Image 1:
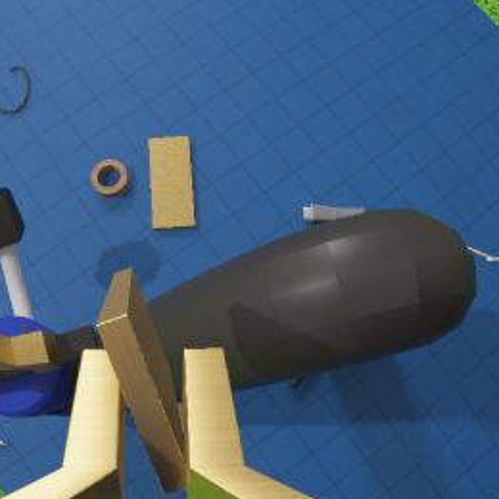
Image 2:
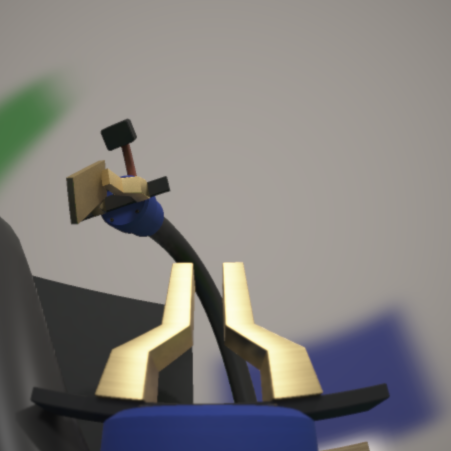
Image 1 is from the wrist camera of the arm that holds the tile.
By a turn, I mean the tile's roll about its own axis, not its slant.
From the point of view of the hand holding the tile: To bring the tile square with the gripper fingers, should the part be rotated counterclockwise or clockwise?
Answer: Clockwise
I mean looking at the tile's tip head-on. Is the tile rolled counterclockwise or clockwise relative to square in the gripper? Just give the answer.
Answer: Clockwise
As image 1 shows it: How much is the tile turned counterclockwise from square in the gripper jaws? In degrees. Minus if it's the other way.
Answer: +19
